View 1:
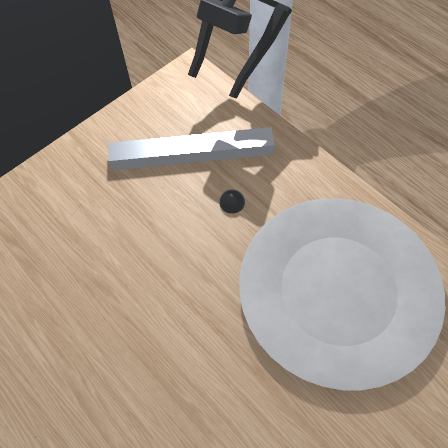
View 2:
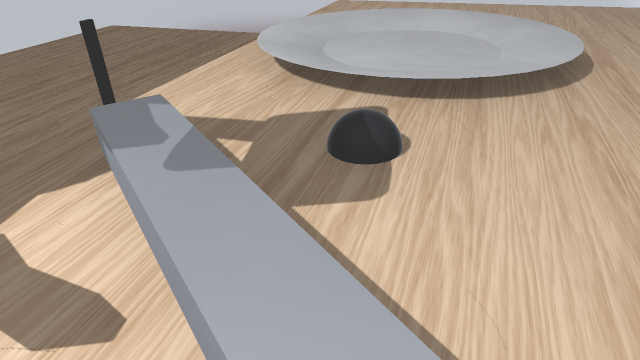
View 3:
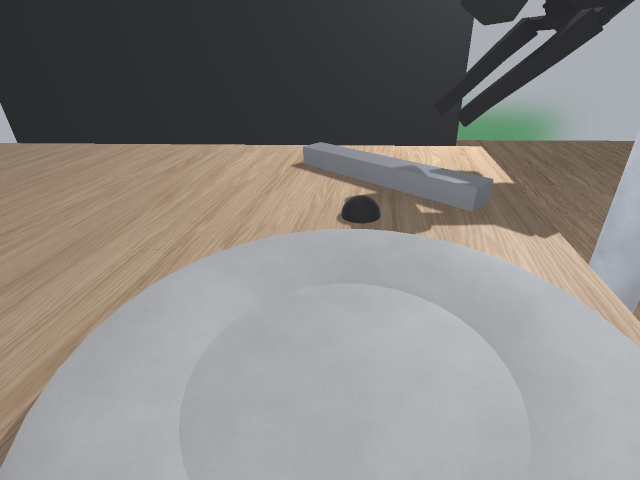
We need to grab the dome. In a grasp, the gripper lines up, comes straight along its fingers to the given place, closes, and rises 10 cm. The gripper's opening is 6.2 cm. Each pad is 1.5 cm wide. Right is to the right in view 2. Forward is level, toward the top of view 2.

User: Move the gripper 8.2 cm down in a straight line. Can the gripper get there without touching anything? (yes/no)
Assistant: no
